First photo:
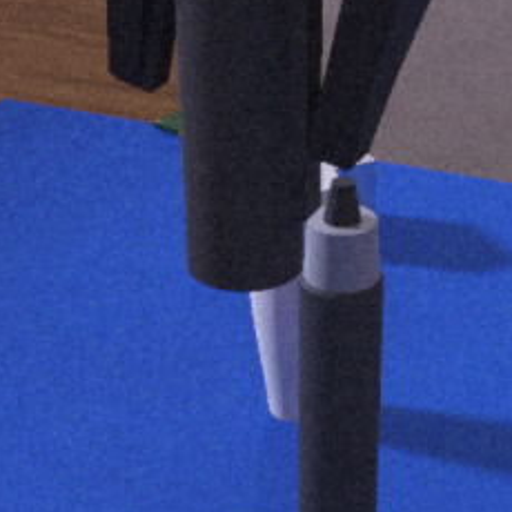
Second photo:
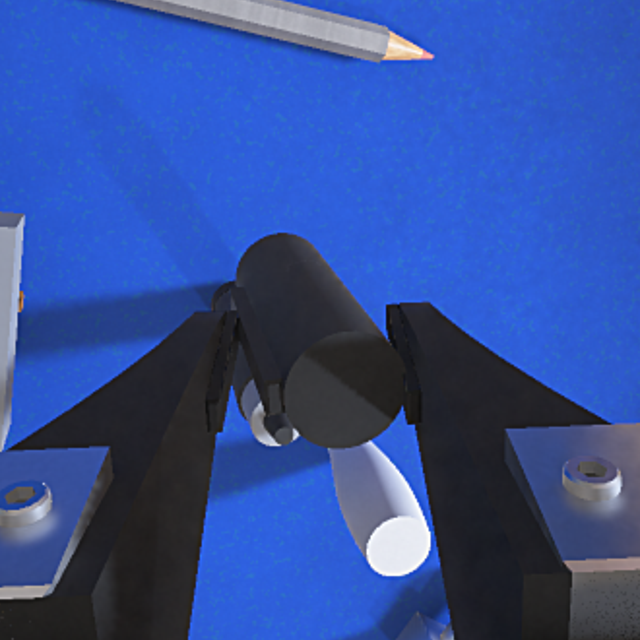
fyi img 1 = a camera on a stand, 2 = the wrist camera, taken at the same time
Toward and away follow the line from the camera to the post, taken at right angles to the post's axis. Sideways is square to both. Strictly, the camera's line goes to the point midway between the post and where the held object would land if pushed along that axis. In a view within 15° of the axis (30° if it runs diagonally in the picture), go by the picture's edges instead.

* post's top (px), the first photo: [343, 181]
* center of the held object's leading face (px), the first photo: [245, 266]
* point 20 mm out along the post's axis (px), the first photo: [345, 59]
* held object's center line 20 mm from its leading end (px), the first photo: [242, 134]
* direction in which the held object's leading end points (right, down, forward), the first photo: [0.01, 0.83, 0.55]
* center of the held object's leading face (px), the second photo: [280, 275]
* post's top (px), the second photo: [284, 436]
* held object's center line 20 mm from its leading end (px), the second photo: [302, 314]
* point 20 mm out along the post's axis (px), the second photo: [304, 491]
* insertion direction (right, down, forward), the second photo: [-0.23, -0.22, 0.95]
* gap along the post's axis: 1 mm
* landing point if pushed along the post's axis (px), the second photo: [279, 275]
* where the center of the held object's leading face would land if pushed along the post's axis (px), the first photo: [245, 269]

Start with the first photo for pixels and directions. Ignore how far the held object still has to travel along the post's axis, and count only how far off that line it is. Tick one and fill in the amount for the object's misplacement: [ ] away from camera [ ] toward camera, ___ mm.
Toward camera, 30 mm

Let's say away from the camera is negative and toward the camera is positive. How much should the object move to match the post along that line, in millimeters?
-30 mm

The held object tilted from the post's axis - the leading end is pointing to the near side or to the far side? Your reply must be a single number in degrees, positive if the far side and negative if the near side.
-2

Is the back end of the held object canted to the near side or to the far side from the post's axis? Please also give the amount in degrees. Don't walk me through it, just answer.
2 degrees to the far side

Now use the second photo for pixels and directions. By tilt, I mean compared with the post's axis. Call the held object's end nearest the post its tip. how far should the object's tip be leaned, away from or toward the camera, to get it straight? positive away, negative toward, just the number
+2°
